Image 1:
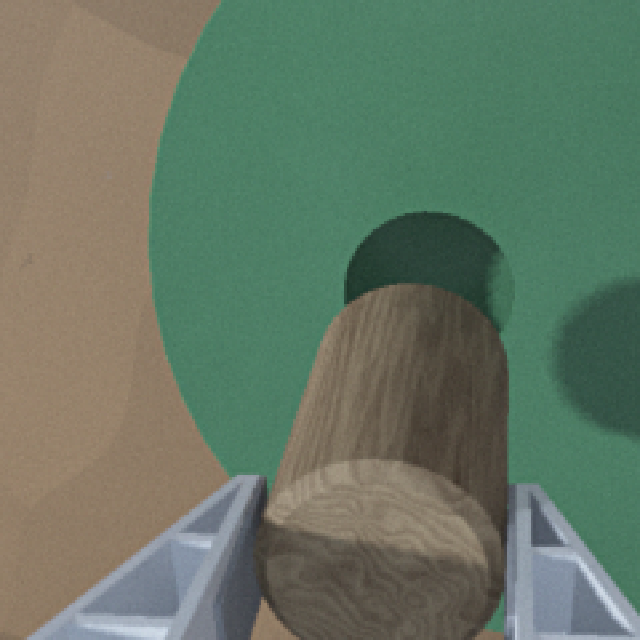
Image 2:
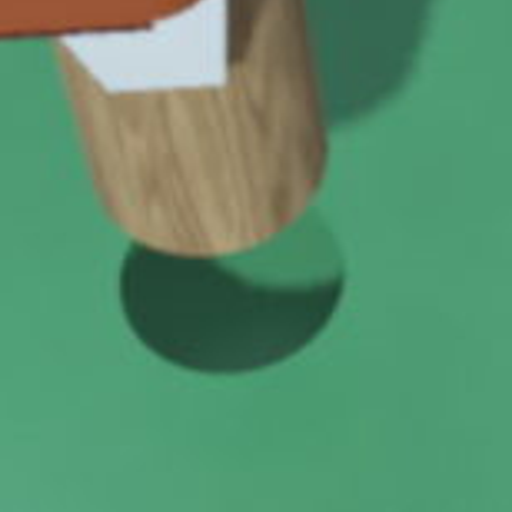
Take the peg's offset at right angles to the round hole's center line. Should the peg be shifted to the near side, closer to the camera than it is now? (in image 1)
Yes

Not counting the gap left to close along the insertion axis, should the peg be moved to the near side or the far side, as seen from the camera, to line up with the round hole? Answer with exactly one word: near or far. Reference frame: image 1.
near

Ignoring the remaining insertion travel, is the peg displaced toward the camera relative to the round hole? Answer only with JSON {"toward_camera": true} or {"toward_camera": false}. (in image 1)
{"toward_camera": false}
